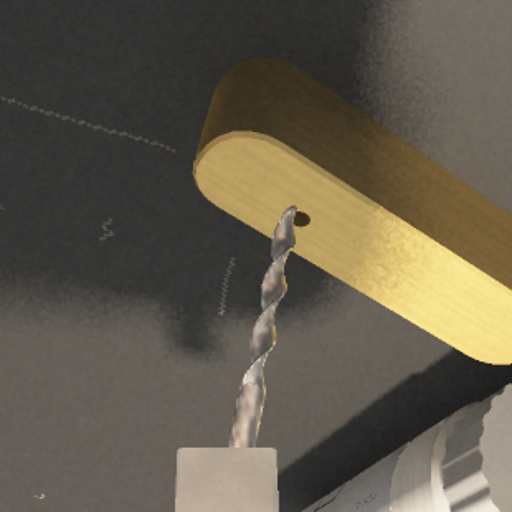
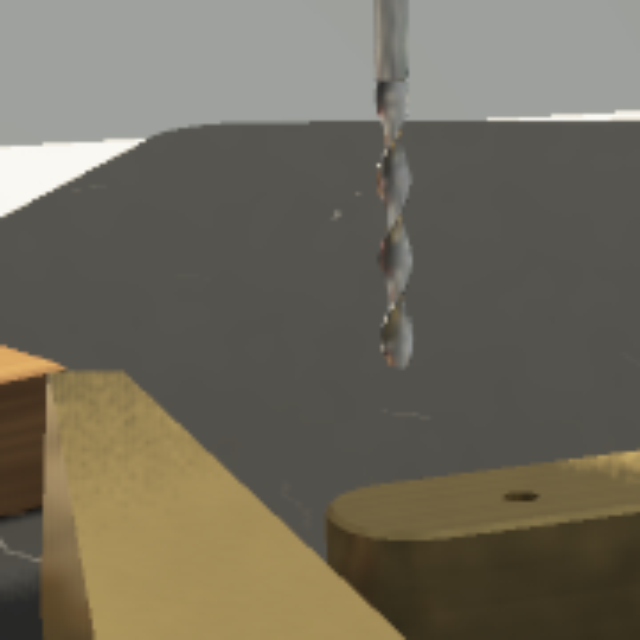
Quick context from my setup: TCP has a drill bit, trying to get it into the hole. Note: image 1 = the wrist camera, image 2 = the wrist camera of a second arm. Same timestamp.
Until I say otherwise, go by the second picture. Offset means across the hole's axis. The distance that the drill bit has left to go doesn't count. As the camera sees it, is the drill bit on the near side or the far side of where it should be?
the far side
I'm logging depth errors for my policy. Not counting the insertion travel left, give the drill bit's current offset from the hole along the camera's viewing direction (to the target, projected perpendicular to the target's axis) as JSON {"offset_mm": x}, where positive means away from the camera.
{"offset_mm": 7.7}
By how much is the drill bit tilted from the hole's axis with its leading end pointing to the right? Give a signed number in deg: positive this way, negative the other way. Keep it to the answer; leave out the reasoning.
0
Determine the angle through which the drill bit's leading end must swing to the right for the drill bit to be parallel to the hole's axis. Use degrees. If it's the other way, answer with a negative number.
0
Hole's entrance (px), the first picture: (299, 219)
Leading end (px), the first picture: (289, 212)
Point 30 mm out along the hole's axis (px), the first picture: (267, 380)
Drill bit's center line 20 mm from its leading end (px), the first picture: (265, 330)
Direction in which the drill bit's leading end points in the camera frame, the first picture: [0.19, -0.84, 0.51]
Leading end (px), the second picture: (397, 364)
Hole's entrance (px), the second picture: (520, 496)
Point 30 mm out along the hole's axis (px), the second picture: (518, 195)
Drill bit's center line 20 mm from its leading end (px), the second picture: (393, 168)
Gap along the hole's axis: 11.7 mm
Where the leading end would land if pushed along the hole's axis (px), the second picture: (400, 476)
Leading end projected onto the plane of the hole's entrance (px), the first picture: (302, 151)
